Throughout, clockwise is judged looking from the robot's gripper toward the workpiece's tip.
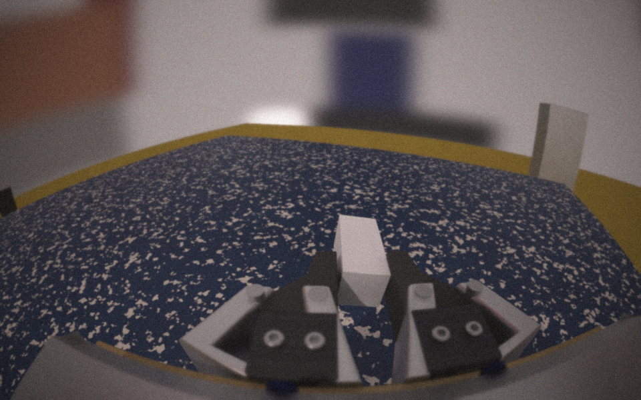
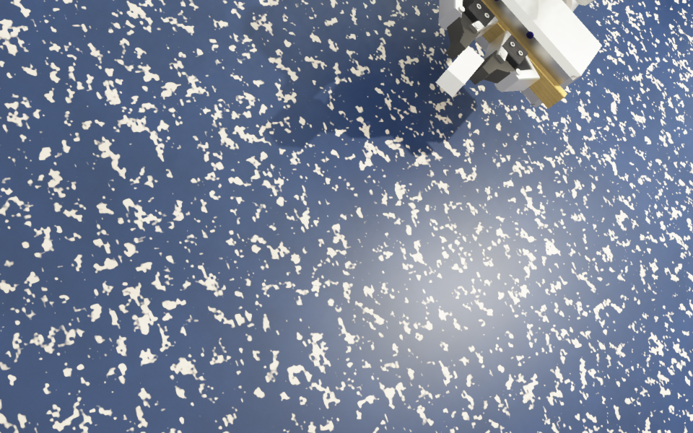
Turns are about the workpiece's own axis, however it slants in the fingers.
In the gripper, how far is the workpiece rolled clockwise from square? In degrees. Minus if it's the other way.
7
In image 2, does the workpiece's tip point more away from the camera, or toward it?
toward
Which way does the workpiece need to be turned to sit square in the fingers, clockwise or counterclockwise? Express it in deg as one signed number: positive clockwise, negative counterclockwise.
-7
